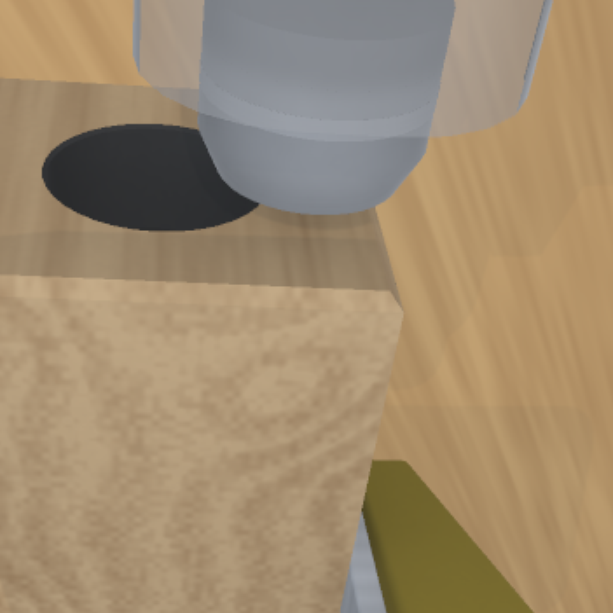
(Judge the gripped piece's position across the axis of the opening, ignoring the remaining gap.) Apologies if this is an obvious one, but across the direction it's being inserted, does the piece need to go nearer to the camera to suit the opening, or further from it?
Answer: further
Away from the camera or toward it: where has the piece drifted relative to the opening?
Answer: Toward it
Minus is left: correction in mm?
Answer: -10.7 mm
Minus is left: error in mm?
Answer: 10.7 mm
